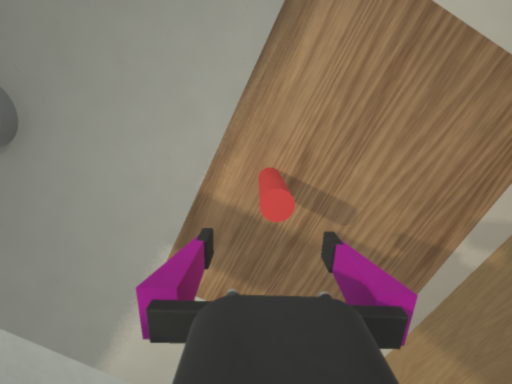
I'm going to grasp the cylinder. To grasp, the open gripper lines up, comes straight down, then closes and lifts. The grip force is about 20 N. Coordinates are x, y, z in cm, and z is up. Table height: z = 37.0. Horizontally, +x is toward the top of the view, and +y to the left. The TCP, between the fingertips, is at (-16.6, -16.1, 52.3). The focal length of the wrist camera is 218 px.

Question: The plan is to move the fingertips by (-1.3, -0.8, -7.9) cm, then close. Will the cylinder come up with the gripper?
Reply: No
